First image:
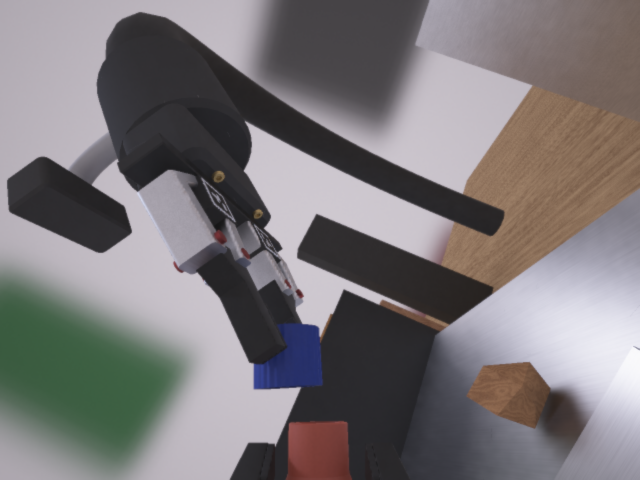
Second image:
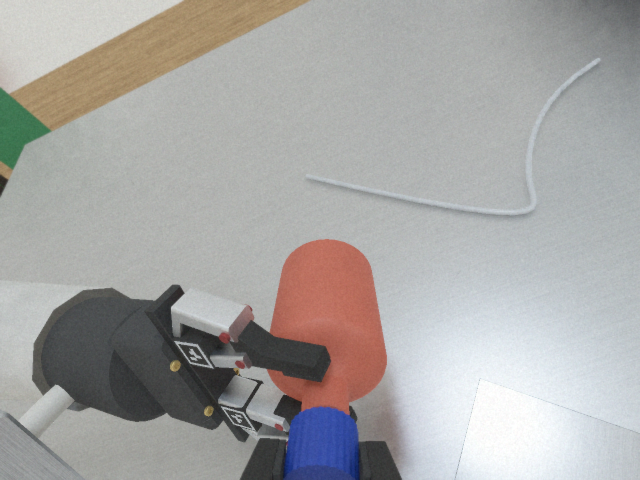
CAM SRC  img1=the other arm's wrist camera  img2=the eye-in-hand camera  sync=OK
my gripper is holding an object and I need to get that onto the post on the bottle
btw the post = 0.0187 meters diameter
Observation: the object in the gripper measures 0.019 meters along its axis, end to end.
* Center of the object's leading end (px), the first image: (288, 387)
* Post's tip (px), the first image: (318, 422)
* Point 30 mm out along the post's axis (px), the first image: (317, 327)
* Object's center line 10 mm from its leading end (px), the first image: (287, 356)
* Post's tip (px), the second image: (325, 420)
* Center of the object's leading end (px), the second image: (324, 430)
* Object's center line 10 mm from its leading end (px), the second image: (322, 458)
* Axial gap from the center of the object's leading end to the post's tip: 10.8 mm
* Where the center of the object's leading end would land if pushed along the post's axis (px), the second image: (324, 402)
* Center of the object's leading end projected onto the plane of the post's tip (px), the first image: (287, 422)
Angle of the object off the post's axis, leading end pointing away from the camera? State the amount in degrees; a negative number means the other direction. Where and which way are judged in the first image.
1.3
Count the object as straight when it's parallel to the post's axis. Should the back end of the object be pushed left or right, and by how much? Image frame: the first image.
Right, 2.8°
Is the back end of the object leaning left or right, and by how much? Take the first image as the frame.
Left, 2.8°
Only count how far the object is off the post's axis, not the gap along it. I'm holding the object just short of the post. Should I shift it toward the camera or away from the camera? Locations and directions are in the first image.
I should shift it toward the camera.
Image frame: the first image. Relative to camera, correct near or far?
Near
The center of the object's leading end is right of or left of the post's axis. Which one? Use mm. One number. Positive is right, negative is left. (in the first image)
-9.9
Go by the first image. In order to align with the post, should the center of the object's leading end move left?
No
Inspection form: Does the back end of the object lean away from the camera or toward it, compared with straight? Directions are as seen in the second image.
The back end leans 2.1° toward the camera.
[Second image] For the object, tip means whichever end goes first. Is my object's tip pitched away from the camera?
Yes.
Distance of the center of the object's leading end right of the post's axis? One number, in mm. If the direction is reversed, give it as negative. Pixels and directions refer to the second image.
-0.4
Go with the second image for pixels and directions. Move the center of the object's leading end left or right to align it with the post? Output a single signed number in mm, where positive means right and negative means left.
0.4
